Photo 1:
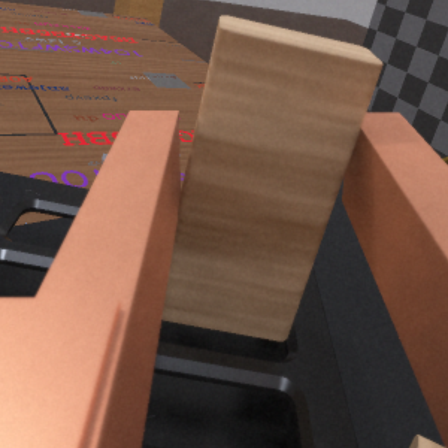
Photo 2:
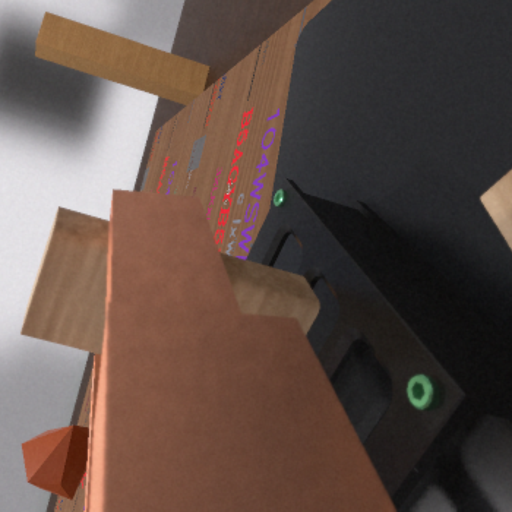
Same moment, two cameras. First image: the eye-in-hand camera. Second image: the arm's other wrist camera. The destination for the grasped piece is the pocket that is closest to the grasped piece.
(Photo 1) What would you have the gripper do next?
It's lined up and straight, so slide it straight in.
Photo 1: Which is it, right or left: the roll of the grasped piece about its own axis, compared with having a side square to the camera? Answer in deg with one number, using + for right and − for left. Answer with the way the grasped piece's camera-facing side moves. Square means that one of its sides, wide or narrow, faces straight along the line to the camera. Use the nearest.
11
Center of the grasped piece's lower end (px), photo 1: [222, 308]
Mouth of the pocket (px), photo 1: [219, 318]
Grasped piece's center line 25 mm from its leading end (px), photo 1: [247, 220]
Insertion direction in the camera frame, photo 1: [-0.22, 0.91, 0.35]
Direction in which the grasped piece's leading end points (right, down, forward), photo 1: [-0.22, 0.91, 0.36]
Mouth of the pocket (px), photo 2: [295, 339]
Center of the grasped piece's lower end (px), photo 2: [285, 336]
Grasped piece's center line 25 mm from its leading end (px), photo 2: [197, 312]
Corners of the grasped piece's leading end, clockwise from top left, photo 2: [301, 272], [322, 306], [269, 401], [254, 361]
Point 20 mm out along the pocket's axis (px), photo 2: [225, 320]
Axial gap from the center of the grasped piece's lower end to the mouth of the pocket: 2.8 mm
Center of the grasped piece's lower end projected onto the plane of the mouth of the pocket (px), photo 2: [295, 338]
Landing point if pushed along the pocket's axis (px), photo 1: [219, 317]
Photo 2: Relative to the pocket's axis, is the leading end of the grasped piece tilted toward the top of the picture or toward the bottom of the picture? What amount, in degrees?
0°
